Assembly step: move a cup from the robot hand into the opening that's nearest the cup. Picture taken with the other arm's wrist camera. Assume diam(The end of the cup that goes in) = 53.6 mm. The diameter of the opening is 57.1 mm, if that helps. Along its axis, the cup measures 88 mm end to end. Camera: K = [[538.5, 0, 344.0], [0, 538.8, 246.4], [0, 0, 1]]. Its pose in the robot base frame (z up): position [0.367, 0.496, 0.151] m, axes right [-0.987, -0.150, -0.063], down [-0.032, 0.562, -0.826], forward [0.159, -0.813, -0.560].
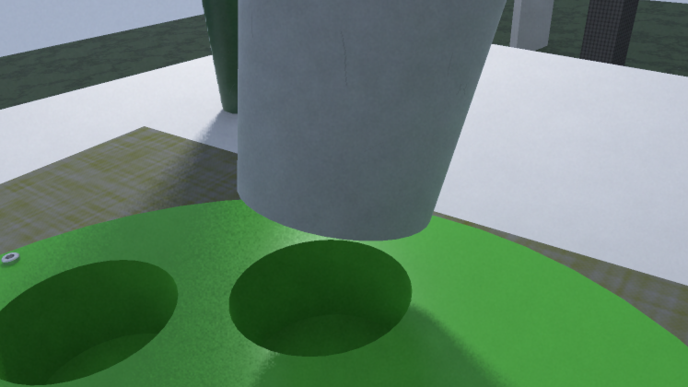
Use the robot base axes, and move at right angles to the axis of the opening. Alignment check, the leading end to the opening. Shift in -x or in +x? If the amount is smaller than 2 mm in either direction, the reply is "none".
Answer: +x

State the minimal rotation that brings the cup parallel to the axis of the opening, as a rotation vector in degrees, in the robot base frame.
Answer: [-10, 12, 0]

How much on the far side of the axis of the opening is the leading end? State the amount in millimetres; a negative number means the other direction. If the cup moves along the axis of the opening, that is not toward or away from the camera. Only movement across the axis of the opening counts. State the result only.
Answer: -1

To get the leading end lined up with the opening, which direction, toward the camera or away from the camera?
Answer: Away

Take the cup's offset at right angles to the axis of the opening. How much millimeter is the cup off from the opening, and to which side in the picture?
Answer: 7 mm to the right

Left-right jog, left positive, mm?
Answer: 7 mm

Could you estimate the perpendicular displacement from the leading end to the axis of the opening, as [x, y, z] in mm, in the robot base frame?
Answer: [7.2, 0.2, 0.0]

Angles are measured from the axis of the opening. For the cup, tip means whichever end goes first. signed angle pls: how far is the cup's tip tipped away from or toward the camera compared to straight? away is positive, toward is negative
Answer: -7°

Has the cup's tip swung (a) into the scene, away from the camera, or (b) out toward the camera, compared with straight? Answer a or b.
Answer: b

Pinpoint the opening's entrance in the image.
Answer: (320, 290)

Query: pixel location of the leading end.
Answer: (335, 197)

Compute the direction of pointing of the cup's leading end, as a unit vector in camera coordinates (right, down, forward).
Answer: [-0.17, 0.89, 0.43]

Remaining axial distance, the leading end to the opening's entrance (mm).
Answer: 33 mm

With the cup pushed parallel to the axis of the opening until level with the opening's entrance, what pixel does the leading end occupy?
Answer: (343, 290)
